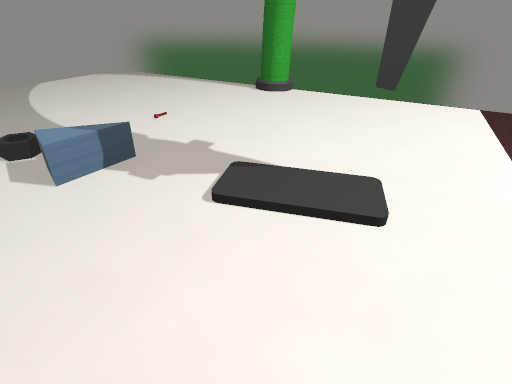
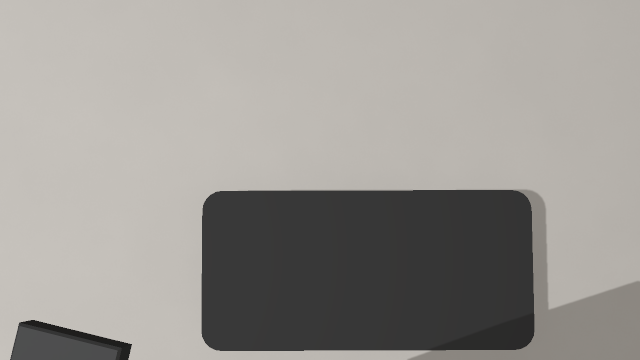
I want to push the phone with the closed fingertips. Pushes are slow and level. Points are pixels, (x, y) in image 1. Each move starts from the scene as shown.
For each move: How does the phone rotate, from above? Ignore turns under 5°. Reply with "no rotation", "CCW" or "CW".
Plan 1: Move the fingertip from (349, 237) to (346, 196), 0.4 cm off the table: CCW
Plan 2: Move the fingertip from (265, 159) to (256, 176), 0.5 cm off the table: CCW
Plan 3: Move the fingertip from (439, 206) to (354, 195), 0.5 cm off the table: no rotation
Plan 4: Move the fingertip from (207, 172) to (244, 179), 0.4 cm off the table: no rotation
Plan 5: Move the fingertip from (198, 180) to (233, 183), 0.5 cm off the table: no rotation
